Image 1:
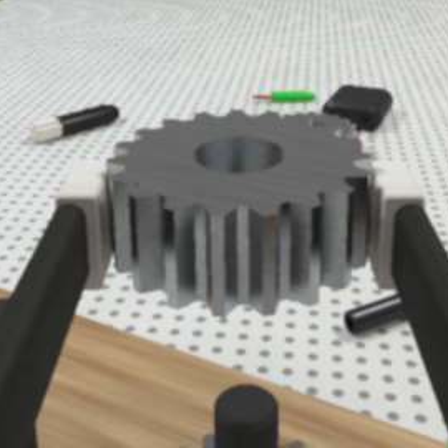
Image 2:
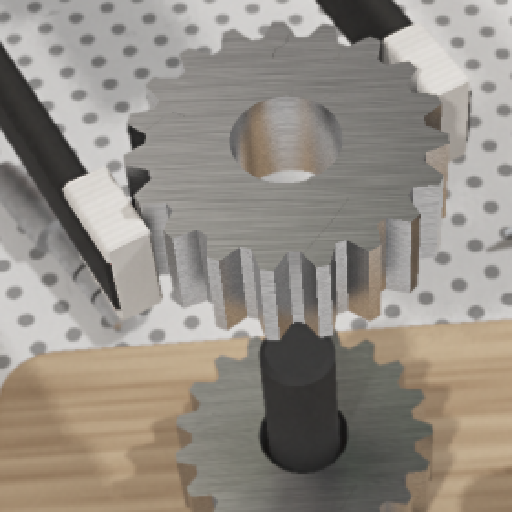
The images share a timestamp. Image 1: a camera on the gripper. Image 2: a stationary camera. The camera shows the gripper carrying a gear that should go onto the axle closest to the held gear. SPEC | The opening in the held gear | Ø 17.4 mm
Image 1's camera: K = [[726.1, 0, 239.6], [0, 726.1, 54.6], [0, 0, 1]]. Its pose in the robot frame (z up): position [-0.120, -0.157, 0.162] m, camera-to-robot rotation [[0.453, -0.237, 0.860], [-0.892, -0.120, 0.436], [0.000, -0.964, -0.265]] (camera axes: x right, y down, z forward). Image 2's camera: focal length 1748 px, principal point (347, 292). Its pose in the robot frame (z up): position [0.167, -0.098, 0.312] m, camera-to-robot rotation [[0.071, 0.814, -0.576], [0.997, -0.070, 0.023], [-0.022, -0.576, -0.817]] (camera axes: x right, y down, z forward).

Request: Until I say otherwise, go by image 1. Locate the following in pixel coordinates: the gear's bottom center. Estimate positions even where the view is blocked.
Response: (240, 240)
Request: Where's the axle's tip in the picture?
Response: (246, 402)
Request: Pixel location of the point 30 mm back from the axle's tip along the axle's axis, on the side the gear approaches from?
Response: (246, 277)
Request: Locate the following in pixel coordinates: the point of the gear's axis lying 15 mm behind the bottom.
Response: (239, 169)
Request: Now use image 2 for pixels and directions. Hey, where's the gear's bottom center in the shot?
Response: (291, 212)
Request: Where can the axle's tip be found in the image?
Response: (296, 350)
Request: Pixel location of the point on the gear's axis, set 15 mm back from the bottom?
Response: (287, 152)
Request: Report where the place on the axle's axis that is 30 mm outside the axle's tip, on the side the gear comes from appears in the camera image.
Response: (288, 250)
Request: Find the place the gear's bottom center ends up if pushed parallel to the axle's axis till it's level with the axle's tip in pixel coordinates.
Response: (301, 344)
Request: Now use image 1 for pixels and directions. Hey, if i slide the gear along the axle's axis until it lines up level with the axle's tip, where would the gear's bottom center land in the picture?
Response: (240, 404)
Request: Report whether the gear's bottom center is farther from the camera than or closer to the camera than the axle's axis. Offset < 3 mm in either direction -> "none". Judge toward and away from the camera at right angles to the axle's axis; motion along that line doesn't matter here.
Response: none
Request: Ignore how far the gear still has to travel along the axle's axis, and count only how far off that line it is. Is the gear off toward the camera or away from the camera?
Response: toward the camera
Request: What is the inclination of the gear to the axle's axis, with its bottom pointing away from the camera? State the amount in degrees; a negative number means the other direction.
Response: 0
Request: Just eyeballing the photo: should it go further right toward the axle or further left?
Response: It should go further right.
